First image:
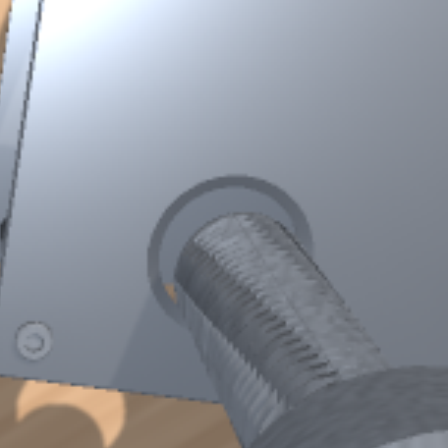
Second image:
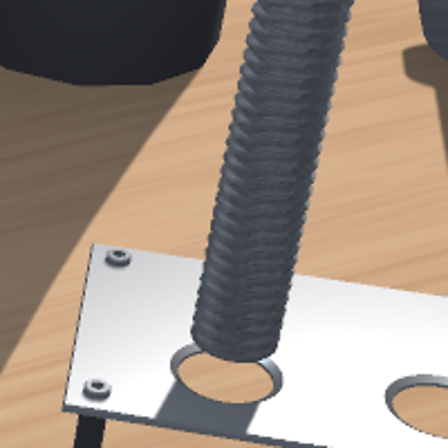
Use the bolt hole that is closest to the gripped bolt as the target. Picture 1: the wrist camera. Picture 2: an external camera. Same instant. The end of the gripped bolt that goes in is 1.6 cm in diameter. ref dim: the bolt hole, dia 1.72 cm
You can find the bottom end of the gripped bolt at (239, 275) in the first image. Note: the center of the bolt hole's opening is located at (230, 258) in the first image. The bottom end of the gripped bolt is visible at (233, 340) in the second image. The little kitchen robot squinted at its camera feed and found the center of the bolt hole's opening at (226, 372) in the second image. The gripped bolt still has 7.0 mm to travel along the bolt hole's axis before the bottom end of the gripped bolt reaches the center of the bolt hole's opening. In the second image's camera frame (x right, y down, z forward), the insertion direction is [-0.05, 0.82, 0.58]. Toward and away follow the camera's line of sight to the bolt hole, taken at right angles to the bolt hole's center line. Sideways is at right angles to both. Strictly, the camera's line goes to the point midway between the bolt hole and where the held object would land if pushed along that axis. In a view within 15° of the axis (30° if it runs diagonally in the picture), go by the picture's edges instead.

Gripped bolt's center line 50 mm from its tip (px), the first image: (321, 417)
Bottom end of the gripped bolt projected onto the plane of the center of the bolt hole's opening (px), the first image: (230, 260)
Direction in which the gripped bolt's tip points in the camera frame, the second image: [-0.05, 0.82, 0.58]
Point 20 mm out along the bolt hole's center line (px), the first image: (256, 304)

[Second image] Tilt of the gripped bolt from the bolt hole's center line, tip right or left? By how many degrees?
0 degrees
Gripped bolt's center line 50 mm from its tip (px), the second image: (285, 87)
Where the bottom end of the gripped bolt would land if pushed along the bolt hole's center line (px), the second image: (226, 372)
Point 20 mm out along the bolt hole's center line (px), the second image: (246, 277)
